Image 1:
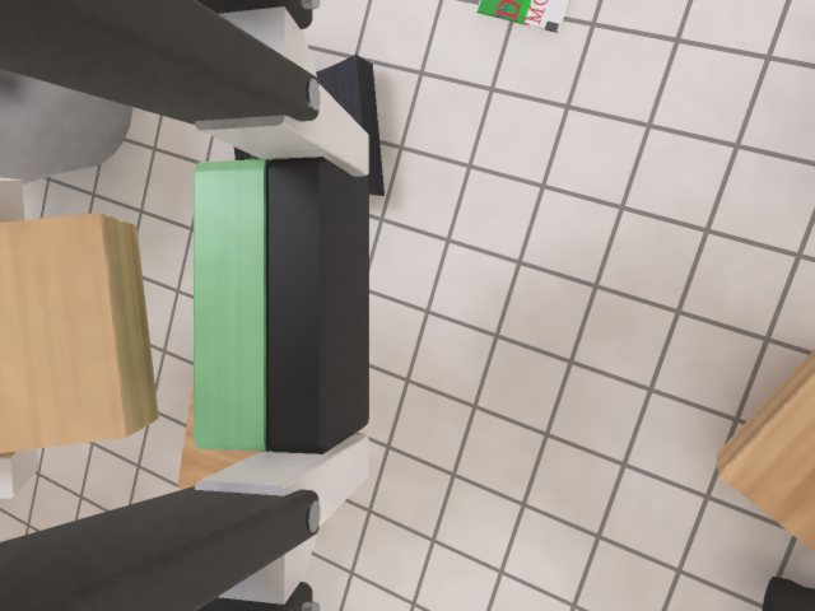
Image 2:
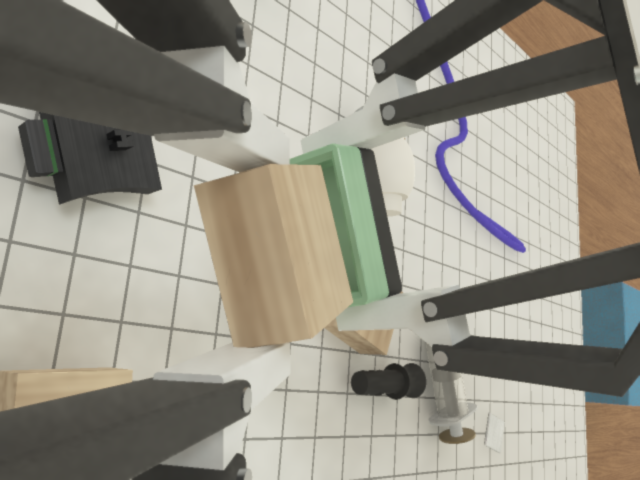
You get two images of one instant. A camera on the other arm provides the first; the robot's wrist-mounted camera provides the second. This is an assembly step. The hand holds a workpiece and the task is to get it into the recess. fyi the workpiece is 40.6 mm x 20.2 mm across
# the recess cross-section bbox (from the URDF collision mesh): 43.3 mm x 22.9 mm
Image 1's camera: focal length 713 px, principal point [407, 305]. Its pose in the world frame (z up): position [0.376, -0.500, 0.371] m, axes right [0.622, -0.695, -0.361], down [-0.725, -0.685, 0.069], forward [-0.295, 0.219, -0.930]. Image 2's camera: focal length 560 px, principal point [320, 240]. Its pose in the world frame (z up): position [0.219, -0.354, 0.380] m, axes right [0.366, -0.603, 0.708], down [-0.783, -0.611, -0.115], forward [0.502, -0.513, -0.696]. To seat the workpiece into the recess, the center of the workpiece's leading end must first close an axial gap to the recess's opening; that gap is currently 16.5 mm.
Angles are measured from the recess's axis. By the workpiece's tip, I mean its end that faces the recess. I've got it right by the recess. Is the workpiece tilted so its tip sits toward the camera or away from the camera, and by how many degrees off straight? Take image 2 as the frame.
Tip away from the camera, 16°

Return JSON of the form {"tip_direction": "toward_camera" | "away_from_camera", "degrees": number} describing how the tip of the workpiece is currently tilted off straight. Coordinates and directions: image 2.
{"tip_direction": "away_from_camera", "degrees": 16}

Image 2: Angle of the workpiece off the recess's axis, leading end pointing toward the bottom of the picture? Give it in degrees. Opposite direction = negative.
-5

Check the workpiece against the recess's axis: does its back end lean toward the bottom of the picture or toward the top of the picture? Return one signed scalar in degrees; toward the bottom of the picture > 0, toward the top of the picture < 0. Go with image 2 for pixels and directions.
+5

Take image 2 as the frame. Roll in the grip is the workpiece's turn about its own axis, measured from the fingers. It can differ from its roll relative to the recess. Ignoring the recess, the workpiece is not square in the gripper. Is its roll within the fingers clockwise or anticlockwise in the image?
Anticlockwise

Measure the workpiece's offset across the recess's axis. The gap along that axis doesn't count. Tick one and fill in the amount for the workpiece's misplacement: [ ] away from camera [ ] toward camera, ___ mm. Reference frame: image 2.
Toward camera, 8.6 mm

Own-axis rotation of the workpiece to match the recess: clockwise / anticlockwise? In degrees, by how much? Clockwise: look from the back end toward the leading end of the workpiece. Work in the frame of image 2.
1 degree anticlockwise
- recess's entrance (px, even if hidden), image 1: [231, 305]
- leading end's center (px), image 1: [132, 323]
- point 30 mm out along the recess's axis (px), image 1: [97, 305]
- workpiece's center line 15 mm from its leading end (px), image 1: [53, 332]
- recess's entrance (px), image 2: [313, 232]
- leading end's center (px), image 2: [305, 241]
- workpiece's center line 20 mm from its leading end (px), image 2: [280, 250]
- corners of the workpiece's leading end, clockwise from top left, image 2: [258, 182], [321, 165], [353, 301], [290, 313]
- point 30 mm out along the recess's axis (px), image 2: [252, 237]
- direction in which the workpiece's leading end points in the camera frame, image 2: [0.31, -0.12, 0.94]
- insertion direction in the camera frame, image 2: [0.56, -0.06, 0.82]
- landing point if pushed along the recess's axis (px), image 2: [335, 237]
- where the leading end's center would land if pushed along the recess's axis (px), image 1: [212, 324]

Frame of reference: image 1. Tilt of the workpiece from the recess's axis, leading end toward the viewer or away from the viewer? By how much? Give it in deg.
15 degrees away

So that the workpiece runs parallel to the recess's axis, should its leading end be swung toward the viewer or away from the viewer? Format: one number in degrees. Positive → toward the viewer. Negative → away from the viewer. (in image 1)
+15
